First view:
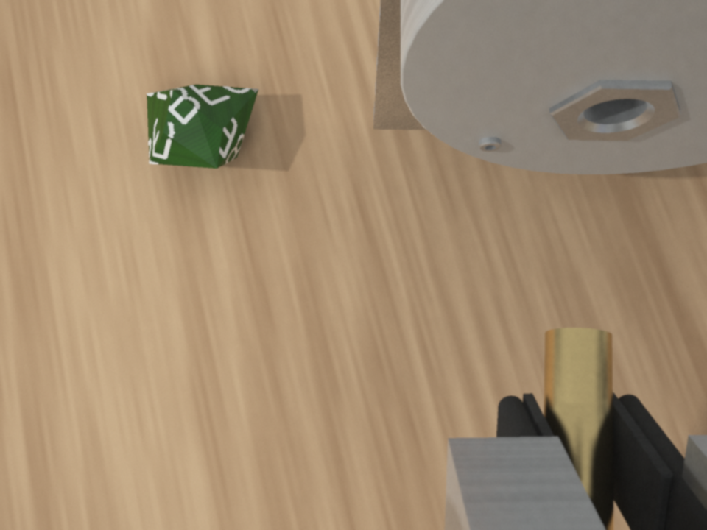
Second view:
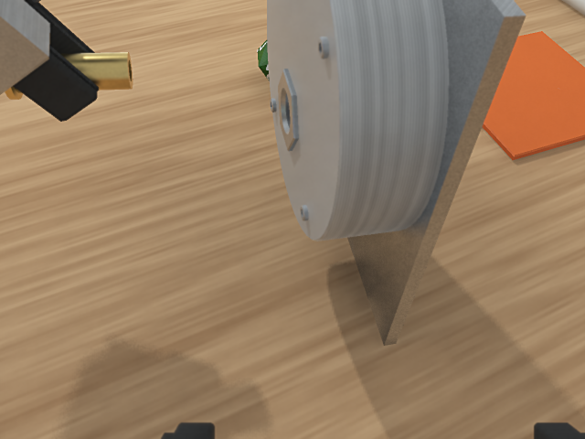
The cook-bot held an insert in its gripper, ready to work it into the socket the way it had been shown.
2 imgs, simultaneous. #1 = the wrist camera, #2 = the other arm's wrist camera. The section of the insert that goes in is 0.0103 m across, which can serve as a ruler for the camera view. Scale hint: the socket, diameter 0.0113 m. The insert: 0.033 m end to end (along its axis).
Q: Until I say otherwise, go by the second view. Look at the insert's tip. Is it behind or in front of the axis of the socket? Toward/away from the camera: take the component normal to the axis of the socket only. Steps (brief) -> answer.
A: The second view: tip at [130, 70], socket at [285, 111]
The first view: tip at [578, 334], socket at [615, 116]
Let g be the gap along the axis, d the offset away from the second view's camera, and s the offset downward in the second view
s ≈ -14.9 mm
In the second view it looks 43.1 mm out along the axis: 0.98 g + 0.18 d + 0.01 s = 43.1
In the first view it looks -8.4 mm across the axis (right is positive): -0.96 d + 0.29 s = -8.4
Solving: g = 43.4 mm, d = 4.2 mm
Answer: Behind

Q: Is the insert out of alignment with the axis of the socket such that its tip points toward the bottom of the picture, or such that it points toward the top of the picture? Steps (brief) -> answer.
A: Tip at [130, 70]
10 mm back along its center line: [93, 71]
If it were straight, that would be at [93, 73]
The difference has a component of 1.6 px toward the top of the picture
At about 3.66 px/mm, that's 1.6 / 3.66 = 0.4 mm
Its rear end leans asin(0.4 / 10) = 2° that way, so its tip points toward the bottom of the picture
Answer: Down

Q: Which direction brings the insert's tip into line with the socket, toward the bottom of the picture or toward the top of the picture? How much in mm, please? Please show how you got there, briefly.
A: Tip at [130, 70], socket at [285, 111]
Gap along the axis ≈ 43.2 mm
Pushed straight in, it lands at [278, 60]
Its miss has a component of 51.1 px toward the top of the picture
Scale that way ≈ 3.43 px/mm
Offset = 51.1 / 3.43 = 14.9 mm
Answer: Down, 14.9 mm

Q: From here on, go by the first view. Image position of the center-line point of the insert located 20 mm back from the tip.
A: [577, 463]

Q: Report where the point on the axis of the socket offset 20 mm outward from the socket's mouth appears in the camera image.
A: [624, 217]

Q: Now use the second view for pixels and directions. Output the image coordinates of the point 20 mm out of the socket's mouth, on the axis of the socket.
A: [218, 116]

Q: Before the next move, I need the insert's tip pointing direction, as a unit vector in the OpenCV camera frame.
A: [0.99, -0.06, 0.14]

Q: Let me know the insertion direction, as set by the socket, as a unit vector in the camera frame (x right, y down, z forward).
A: [0.98, -0.12, 0.19]

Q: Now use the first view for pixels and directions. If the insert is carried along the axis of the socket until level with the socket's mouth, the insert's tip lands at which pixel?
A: [561, 91]
